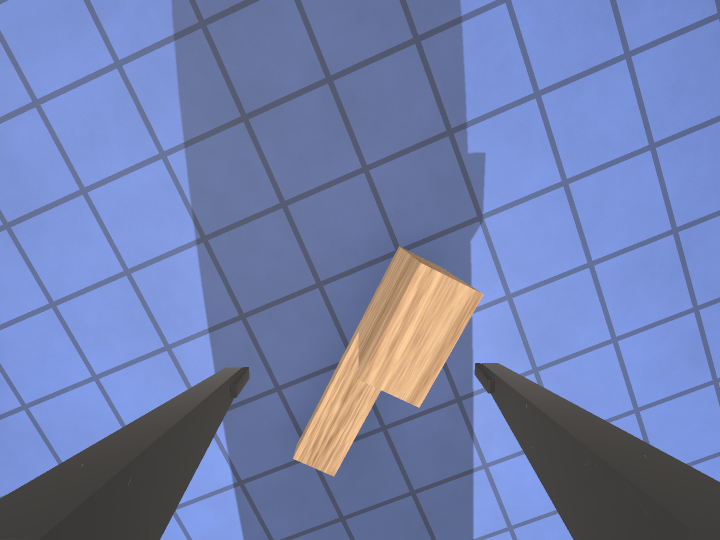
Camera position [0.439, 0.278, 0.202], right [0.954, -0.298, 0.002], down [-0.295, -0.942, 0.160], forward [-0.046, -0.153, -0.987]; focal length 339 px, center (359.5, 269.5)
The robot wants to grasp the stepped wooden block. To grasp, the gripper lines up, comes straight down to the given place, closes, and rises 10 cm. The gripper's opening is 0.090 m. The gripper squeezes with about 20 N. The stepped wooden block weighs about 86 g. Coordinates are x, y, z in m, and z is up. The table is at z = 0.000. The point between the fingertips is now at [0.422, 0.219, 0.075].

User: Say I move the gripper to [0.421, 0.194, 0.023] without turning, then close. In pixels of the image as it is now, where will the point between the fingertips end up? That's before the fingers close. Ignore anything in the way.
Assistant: [372, 368]

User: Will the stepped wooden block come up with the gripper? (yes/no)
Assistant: no
